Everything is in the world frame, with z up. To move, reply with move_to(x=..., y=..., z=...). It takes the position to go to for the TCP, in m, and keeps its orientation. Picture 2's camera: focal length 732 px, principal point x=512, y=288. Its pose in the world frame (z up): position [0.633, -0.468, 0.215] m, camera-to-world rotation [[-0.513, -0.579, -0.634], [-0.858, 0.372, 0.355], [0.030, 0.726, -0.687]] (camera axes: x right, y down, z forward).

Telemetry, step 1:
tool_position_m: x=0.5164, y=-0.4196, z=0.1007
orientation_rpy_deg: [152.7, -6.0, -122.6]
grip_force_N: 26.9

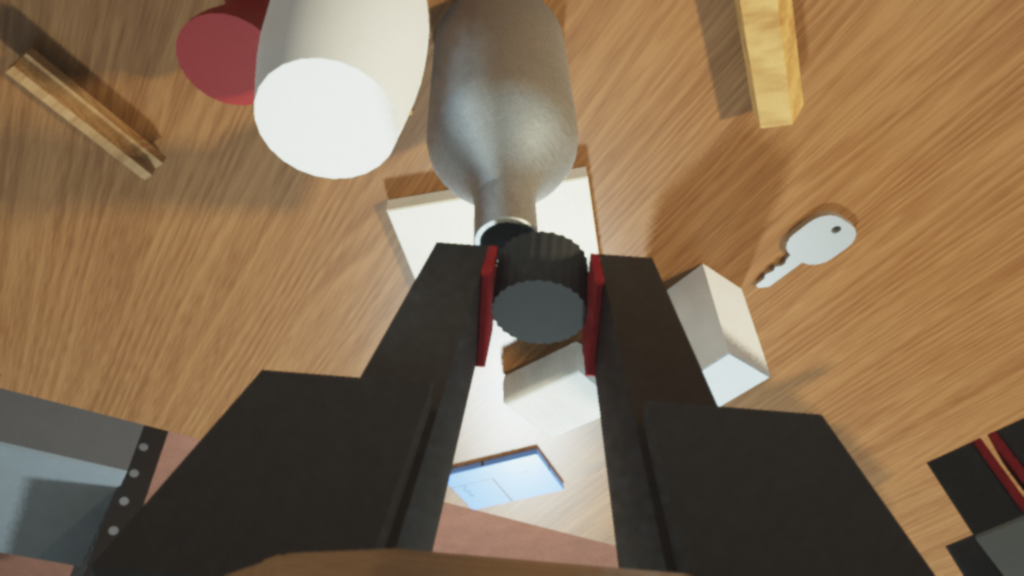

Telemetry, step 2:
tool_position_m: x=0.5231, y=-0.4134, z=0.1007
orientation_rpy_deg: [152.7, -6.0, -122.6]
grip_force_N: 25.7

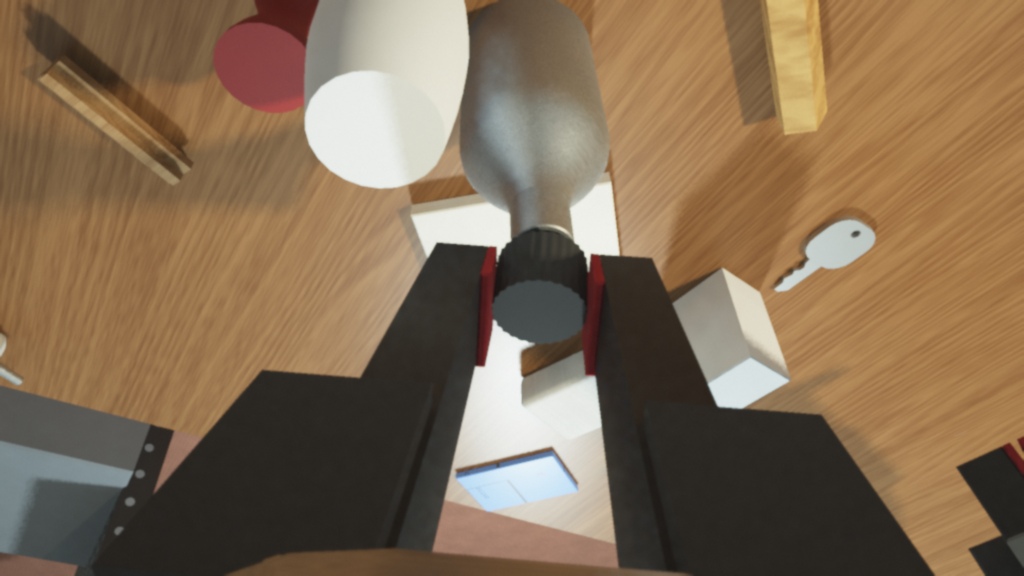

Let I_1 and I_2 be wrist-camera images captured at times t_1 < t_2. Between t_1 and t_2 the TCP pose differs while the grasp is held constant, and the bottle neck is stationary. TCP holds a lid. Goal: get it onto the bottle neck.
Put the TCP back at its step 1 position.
move_to(x=0.5164, y=-0.4196, z=0.1007)
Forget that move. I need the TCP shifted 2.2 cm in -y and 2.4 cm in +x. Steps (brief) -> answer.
Now at x=0.5231, y=-0.4134, z=0.1007
Move by x=0.0240, y=-0.0220, z=0.0000
x: 0.5231 + 0.0240 = 0.5471
y: -0.4134 - 0.0220 = -0.4354
z: 0.1007 + 0.0000 = 0.1007
So: move_to(x=0.5471, y=-0.4354, z=0.1007)
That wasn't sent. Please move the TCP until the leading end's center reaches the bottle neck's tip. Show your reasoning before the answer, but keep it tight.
Now at x=0.5231, y=-0.4134, z=0.1007
Move by x=-0.0002, y=-0.0004, z=-0.0050
x: 0.5231 - 0.0002 = 0.5229
y: -0.4134 - 0.0004 = -0.4138
z: 0.1007 - 0.0050 = 0.0957
So: move_to(x=0.5229, y=-0.4138, z=0.0957)
